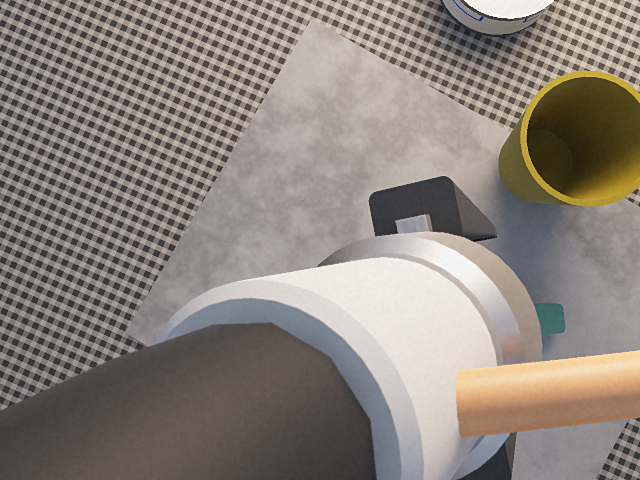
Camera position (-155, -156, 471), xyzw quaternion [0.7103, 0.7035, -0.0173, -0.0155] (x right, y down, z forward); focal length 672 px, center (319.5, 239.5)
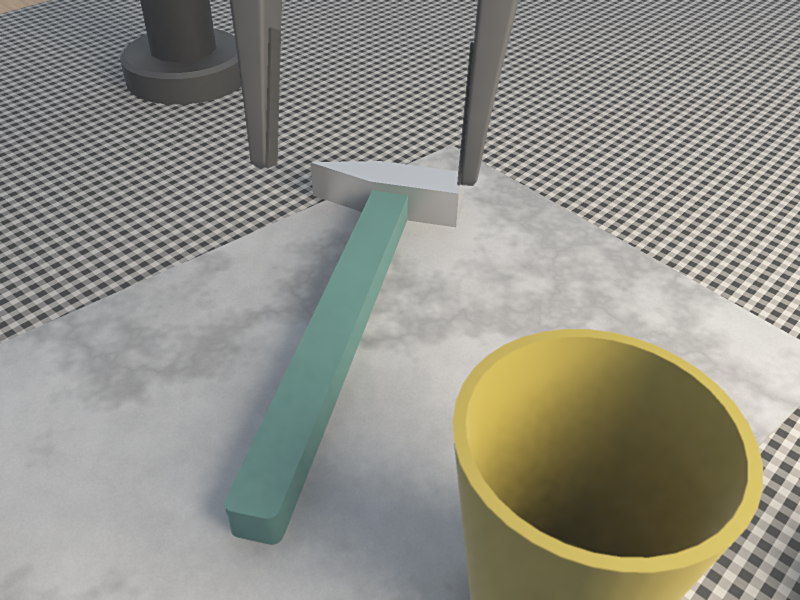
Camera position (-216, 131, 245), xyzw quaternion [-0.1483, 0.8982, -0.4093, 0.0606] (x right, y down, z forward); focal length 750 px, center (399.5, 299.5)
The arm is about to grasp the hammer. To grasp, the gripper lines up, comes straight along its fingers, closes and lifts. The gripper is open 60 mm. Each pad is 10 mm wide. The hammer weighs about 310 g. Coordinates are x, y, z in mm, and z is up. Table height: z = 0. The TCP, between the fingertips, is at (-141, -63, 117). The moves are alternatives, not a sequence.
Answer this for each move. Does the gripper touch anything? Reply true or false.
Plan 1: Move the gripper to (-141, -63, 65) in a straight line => false
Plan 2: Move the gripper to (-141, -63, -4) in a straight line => true
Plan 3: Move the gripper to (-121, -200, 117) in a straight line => false
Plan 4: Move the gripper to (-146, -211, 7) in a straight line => true
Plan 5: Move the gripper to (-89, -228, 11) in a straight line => true
